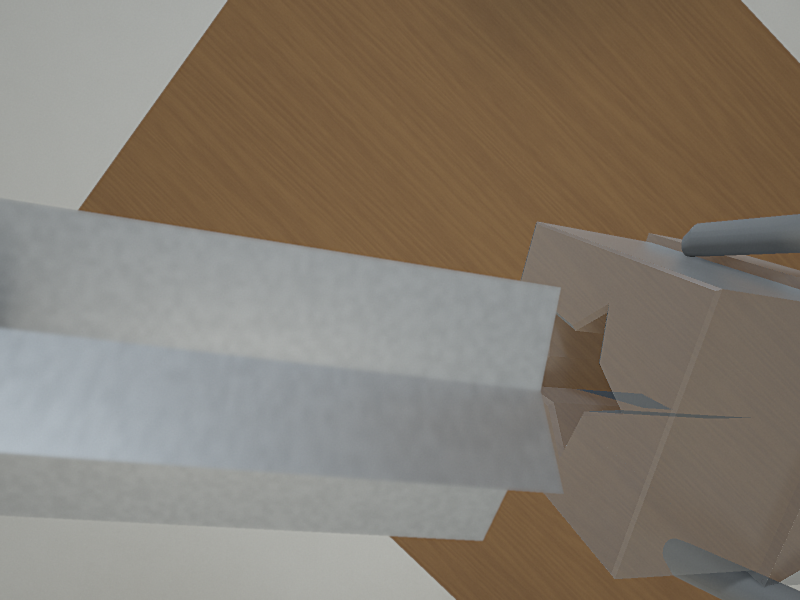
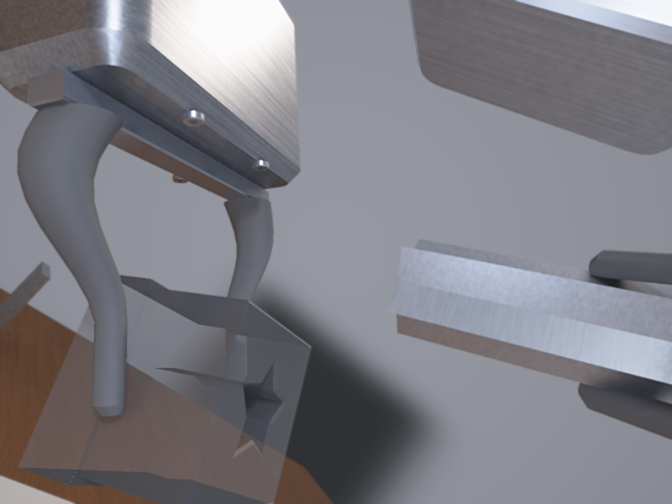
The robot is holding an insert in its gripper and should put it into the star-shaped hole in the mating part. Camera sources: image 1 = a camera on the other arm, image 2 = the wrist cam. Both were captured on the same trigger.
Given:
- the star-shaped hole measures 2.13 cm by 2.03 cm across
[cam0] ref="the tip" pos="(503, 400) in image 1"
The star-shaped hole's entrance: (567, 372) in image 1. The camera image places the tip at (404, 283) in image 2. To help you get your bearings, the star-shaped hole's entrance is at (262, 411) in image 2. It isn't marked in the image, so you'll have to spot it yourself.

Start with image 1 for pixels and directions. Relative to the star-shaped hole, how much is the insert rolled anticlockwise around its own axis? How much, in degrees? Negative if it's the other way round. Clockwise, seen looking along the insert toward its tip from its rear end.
-3
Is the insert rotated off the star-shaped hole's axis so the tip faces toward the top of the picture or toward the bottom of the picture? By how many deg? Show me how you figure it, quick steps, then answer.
Tip at (503, 400)
30 mm back along its center line: (76, 353)
If it were straight, that would be at (56, 373)
The difference has a component of 19.5 px toward the top of the picture
At about 16.34 px/mm, that's 19.5 / 16.34 = 1.2 mm
Its rear end leans asin(1.2 / 30) = 2° that way, so its tip points toward the bottom of the picture
=> Down, 2°
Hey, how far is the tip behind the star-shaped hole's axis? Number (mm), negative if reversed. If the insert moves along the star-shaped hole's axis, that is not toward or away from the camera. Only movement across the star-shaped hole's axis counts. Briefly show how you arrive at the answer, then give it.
Image 1: tip at (503, 400), star-shaped hole at (567, 372)
Image 2: tip at (404, 283), star-shaped hole at (262, 411)
Let g be the gap along the axis, d the offset away from image 1's camera, and s the offset downward in image 1
s ≈ 3.3 mm
In image 1 it looks 4.6 mm out along the axis: 0.8 g + 0.59 d - 0.01 s = 4.6
In image 2 it looks -30.3 mm across the axis (down is positive): 0.93 d - 0.36 s = -30.3
Solving: g = 28.9 mm, d = -31.3 mm
=> -31.3
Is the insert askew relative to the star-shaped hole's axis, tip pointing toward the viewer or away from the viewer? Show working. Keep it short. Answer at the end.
If it were straight, the insert would be seen about 60° from end-on
It's seen about 66° from end-on
Its rear end leans 66 - 60 = 6° away from the viewer, so its tip points toward the viewer
=> Toward
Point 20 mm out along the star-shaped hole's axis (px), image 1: (442, 361)
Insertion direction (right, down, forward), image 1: [0.94, 0.11, 0.33]
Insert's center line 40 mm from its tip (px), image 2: (624, 333)
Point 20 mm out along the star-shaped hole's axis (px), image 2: (347, 430)
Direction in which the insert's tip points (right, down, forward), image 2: [-0.90, -0.19, 0.39]
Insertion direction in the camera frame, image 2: [-0.93, -0.08, 0.36]
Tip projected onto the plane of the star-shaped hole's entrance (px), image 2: (281, 271)
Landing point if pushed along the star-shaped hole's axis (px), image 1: (773, 416)
